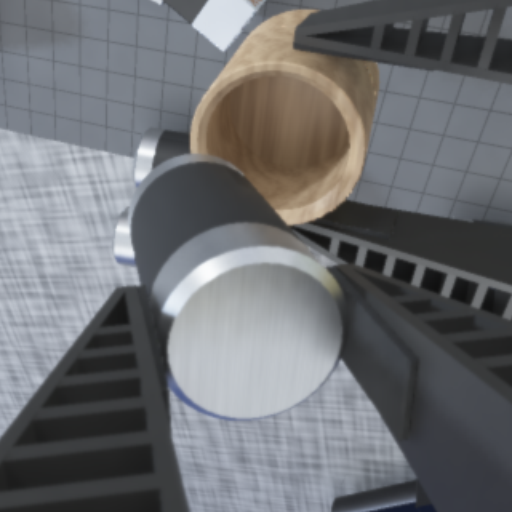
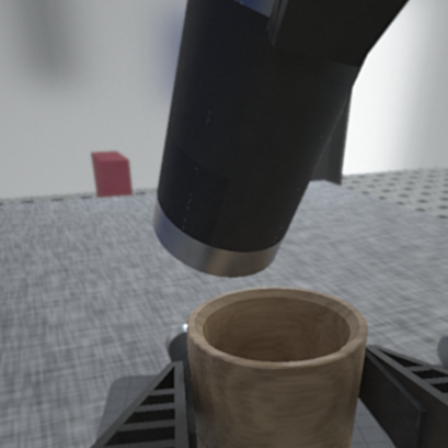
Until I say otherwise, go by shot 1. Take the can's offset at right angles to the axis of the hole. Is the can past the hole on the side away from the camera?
Yes
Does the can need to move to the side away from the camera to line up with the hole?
No
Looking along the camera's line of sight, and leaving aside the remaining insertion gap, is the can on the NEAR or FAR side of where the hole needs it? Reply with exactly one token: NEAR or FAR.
FAR
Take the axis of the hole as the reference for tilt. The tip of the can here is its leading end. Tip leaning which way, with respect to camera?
Away from the camera.
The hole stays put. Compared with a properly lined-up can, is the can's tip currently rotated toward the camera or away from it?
The tip is rotated 22° away from the camera.
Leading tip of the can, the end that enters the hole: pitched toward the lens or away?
Away
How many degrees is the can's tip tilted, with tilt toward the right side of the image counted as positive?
-18°
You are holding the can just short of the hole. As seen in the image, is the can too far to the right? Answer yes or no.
No
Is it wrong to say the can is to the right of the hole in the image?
Yes
